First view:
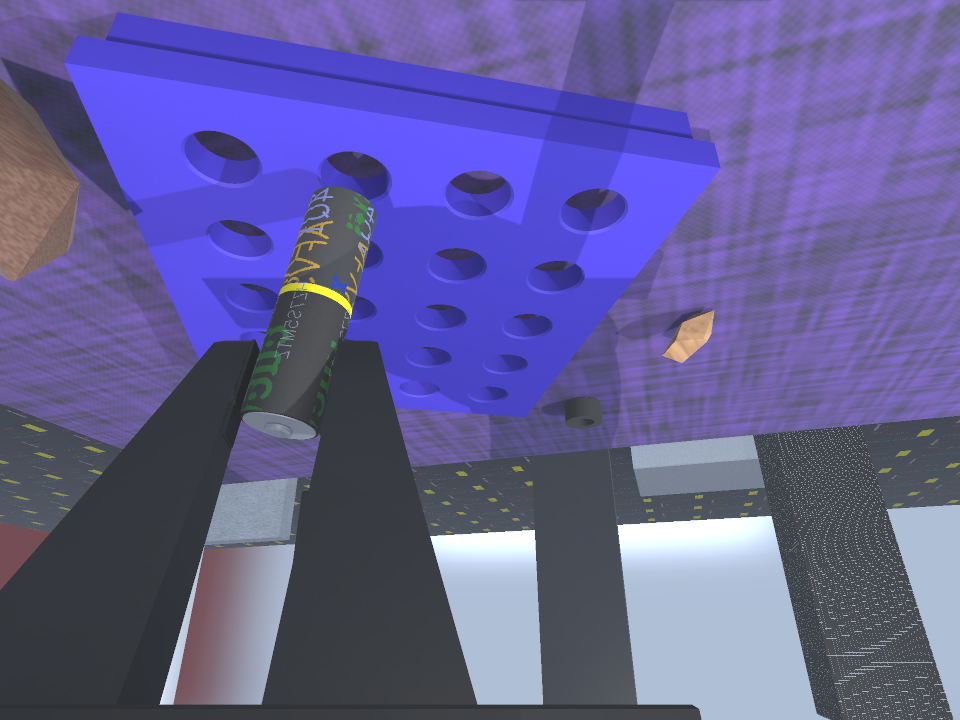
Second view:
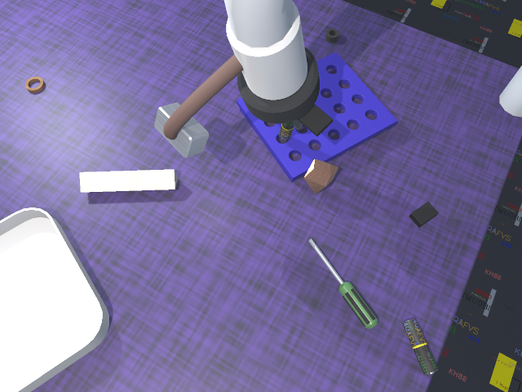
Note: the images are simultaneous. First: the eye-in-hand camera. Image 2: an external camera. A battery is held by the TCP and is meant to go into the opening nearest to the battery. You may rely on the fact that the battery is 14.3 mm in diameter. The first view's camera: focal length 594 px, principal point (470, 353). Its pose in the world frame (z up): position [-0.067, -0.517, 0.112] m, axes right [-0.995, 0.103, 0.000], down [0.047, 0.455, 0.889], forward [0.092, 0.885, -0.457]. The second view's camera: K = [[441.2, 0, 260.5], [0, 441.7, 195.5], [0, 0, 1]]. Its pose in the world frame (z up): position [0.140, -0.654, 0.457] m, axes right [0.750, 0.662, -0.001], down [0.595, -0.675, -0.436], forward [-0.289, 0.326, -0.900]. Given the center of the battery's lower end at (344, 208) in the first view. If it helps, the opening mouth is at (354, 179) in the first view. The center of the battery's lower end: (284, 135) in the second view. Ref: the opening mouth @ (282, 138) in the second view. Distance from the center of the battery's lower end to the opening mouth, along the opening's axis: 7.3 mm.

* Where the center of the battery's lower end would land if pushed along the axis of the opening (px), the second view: (284, 138)
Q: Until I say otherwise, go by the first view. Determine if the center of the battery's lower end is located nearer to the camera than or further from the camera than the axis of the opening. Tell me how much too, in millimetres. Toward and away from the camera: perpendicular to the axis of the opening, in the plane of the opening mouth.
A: Further, 1.5 mm
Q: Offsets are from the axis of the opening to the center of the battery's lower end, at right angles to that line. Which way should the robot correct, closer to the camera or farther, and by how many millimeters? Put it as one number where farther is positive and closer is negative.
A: -1.5 mm
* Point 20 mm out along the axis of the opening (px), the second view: (283, 128)
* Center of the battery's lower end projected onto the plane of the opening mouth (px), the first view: (347, 182)
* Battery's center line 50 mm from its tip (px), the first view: (279, 426)
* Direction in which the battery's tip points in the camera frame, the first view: [0.14, -0.89, 0.45]
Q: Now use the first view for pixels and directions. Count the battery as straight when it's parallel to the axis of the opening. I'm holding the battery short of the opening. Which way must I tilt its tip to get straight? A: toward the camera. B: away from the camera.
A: B
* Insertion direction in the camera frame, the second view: [0.00, 0.44, 0.90]
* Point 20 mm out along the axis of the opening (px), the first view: (346, 253)
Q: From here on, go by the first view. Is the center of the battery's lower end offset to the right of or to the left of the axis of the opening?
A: Left
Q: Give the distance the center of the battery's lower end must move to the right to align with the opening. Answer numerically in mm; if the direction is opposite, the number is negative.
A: +1.5
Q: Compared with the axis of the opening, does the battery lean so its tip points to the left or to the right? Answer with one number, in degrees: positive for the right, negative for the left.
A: +7
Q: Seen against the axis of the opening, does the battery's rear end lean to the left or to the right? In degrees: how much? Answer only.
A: Left, 7°
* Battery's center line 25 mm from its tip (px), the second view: (288, 124)
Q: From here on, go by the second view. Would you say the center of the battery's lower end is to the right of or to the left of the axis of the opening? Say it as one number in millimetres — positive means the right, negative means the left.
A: +2.1
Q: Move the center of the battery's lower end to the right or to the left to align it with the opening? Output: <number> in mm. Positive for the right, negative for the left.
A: -2.1
